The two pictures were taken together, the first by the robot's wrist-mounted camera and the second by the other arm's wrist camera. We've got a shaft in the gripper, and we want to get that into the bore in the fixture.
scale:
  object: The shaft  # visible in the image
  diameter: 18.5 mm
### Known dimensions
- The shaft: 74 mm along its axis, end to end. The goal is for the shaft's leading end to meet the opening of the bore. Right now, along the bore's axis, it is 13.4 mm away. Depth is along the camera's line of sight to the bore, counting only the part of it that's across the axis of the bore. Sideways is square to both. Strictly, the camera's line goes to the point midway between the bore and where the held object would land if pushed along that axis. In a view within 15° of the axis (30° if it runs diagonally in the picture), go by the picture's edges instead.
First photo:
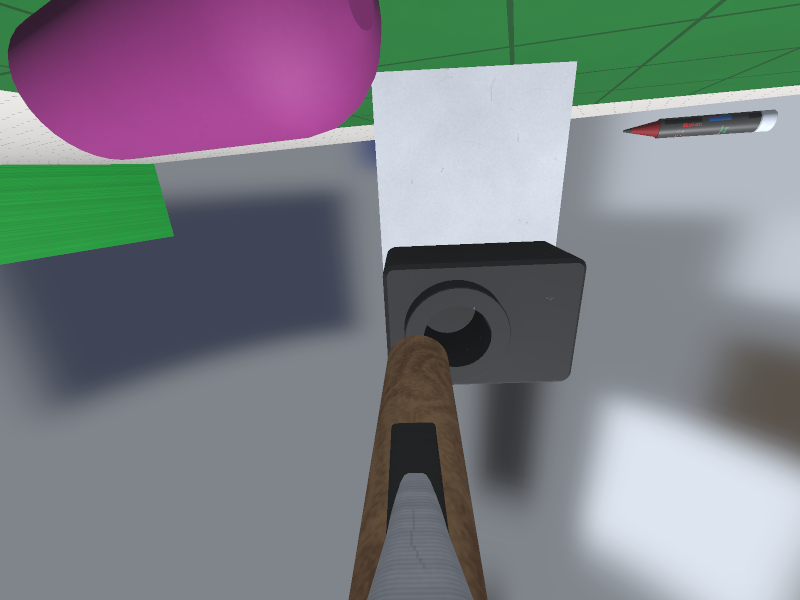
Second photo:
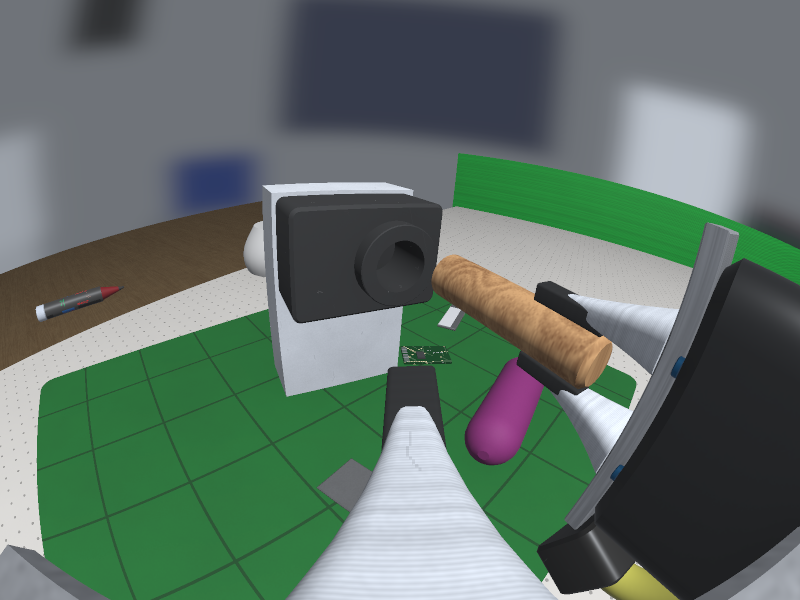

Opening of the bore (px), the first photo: [457, 337]
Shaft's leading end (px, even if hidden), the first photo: [417, 359]
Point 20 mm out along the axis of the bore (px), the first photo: [467, 368]
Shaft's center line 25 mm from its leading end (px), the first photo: [417, 411]
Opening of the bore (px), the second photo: [401, 267]
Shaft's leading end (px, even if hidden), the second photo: [446, 274]
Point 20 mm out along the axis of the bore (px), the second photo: [426, 284]
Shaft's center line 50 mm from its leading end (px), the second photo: [539, 328]
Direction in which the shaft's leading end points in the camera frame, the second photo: [-0.51, -0.40, 0.76]
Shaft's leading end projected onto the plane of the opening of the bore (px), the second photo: [429, 263]
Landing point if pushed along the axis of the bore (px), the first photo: [416, 339]
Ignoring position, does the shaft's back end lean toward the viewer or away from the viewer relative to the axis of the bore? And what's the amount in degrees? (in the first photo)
Toward, 1°
